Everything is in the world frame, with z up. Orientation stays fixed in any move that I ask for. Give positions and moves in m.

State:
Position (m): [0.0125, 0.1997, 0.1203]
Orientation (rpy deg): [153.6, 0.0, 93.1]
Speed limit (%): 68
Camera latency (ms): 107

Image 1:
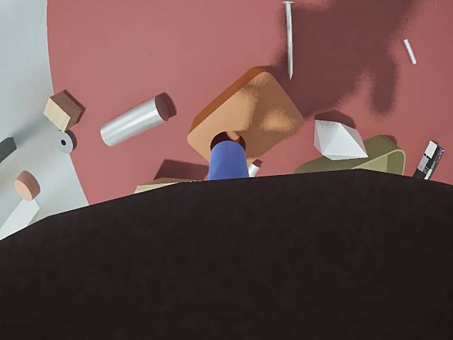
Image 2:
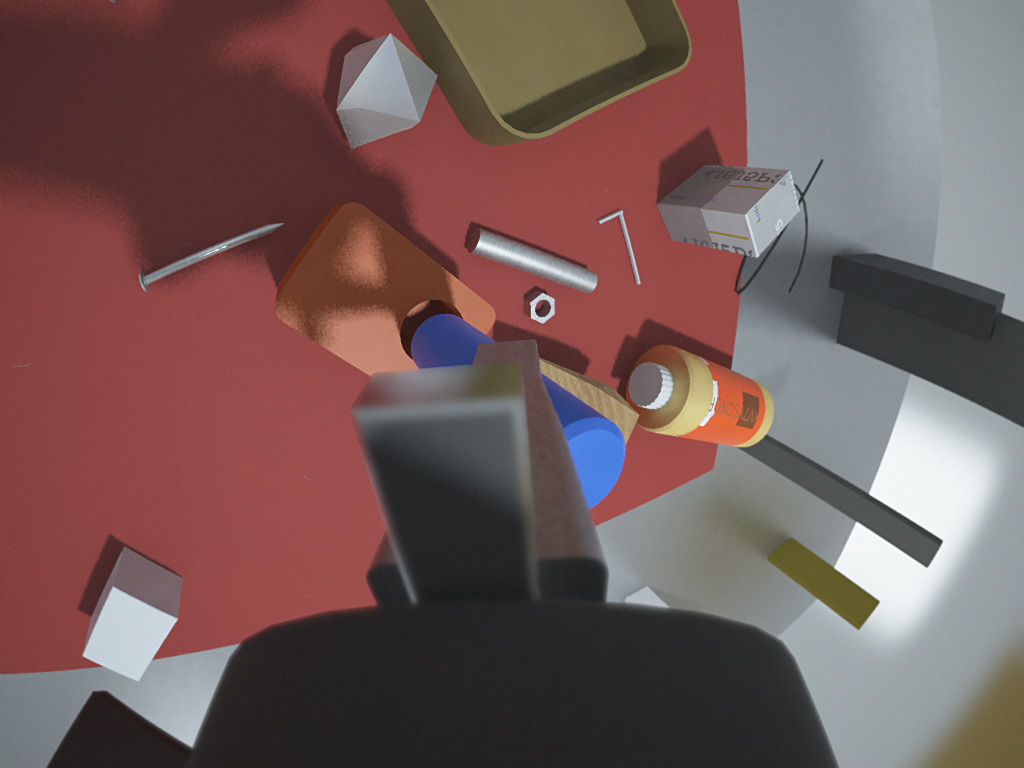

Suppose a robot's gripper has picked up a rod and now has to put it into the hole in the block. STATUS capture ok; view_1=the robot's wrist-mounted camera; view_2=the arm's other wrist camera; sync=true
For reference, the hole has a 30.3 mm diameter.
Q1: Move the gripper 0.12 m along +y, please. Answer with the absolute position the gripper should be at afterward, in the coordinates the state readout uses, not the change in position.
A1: [0.0125, 0.3197, 0.1203]
